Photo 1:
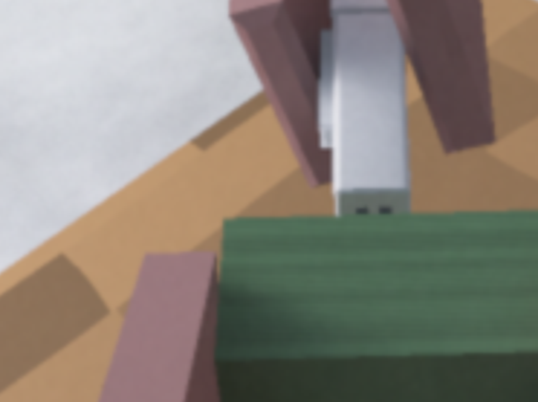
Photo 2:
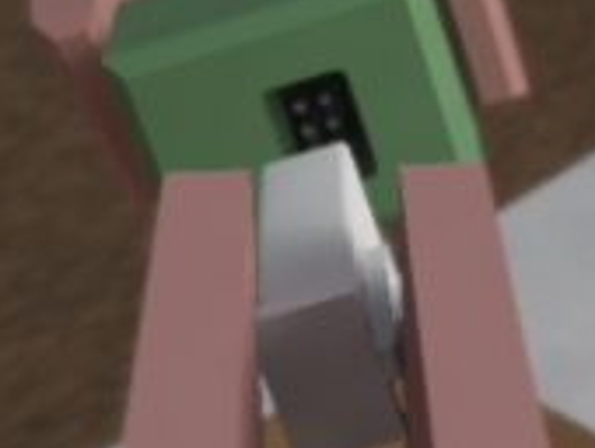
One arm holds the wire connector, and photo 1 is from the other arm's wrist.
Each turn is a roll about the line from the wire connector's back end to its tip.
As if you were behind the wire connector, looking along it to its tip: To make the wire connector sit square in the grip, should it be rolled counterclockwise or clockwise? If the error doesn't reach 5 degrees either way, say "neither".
Clockwise
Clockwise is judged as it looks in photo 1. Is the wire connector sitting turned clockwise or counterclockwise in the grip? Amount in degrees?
16.3 degrees clockwise
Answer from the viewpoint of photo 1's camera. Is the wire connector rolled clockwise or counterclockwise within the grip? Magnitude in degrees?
16.3 degrees clockwise
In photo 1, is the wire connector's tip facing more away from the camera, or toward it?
Toward
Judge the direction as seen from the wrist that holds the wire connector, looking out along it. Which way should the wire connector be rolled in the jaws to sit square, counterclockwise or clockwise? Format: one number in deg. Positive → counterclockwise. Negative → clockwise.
-16.3
